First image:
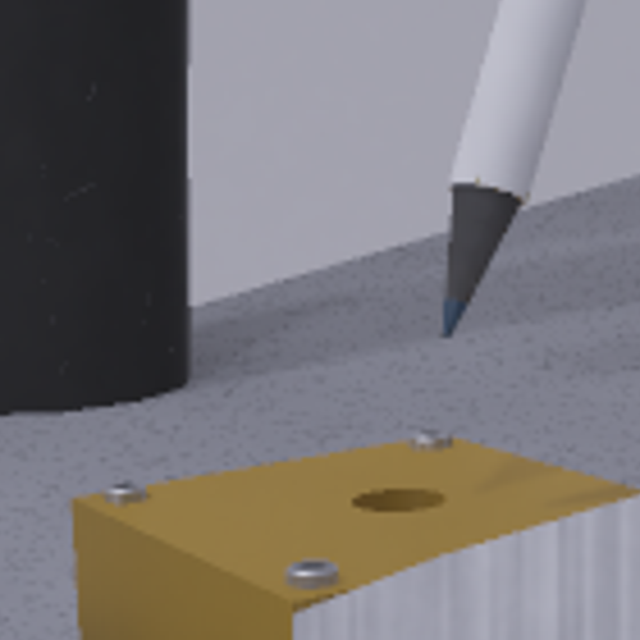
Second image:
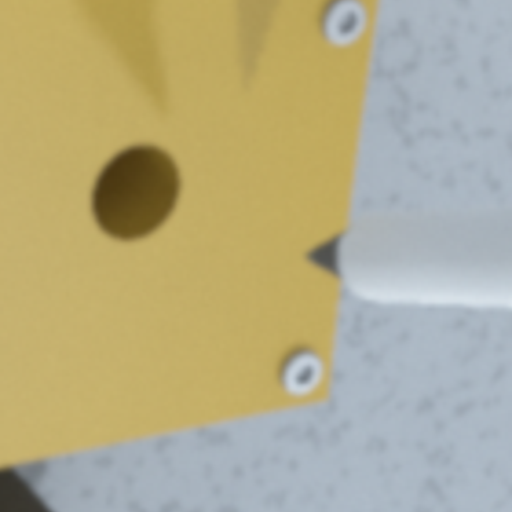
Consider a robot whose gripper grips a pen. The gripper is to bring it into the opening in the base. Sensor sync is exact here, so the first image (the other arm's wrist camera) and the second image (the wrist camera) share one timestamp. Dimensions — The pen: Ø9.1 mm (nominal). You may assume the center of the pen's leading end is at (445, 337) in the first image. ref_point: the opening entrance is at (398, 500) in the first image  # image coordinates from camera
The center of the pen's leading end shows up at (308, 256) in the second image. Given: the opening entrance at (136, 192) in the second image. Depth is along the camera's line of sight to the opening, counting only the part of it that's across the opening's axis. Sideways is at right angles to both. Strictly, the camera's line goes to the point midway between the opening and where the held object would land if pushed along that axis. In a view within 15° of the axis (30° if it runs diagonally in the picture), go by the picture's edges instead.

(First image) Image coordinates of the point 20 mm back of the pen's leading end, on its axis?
(497, 159)
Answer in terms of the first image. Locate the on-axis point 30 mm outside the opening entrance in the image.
(401, 248)
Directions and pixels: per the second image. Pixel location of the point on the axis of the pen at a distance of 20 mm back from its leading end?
(395, 256)
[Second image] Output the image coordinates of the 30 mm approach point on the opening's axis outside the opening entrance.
(267, 294)
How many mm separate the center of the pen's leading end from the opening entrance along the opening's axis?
21.0 mm
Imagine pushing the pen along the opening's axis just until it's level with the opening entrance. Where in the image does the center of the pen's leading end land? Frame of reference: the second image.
(215, 189)
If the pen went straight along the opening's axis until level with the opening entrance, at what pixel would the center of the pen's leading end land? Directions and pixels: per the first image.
(442, 517)
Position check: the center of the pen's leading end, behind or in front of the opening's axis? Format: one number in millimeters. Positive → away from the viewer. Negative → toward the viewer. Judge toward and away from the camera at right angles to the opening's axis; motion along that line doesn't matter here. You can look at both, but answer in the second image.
9.1
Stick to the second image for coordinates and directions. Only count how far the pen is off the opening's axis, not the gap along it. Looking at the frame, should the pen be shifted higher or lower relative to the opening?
Lower
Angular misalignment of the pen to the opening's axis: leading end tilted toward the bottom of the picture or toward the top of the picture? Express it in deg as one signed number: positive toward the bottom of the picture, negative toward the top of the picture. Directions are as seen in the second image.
14
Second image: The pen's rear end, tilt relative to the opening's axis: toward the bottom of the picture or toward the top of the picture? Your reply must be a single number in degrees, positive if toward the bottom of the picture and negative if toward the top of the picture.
-14
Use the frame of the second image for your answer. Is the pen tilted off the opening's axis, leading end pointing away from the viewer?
Yes
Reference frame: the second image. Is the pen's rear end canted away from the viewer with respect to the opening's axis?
No
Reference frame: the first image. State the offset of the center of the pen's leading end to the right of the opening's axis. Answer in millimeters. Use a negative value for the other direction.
5.2
